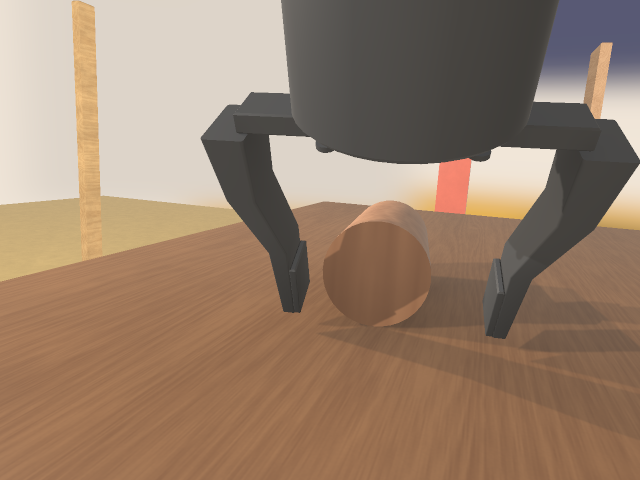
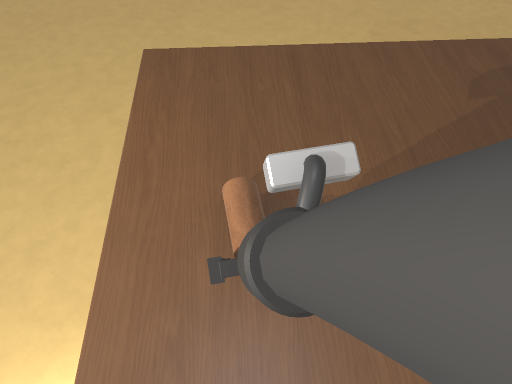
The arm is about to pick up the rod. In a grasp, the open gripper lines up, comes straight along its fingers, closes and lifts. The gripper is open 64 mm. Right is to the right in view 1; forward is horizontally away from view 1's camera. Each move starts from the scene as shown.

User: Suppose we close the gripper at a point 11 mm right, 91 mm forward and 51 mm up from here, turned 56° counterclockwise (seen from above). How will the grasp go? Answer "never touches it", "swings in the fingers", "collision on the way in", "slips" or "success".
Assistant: never touches it

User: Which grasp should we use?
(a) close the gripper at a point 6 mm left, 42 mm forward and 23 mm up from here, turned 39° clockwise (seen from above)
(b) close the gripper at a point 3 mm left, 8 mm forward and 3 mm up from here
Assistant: (b)

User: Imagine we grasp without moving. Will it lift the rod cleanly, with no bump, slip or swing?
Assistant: No

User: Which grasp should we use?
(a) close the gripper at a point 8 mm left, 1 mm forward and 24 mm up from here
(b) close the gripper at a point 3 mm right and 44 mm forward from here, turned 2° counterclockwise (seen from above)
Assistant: (b)

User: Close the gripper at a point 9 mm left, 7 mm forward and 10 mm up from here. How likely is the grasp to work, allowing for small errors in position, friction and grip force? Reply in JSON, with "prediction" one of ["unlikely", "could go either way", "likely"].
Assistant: {"prediction": "likely"}

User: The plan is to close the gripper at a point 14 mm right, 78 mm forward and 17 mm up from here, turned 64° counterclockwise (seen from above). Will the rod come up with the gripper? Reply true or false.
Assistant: false

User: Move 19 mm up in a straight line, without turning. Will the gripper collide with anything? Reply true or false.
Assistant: false

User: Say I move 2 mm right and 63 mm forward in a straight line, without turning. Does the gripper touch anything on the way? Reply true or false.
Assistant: false

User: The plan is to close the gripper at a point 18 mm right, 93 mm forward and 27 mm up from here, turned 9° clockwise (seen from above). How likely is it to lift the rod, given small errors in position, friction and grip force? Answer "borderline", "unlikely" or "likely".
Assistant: borderline

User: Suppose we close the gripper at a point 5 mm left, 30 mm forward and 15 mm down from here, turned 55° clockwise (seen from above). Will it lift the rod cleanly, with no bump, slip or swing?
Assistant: No.
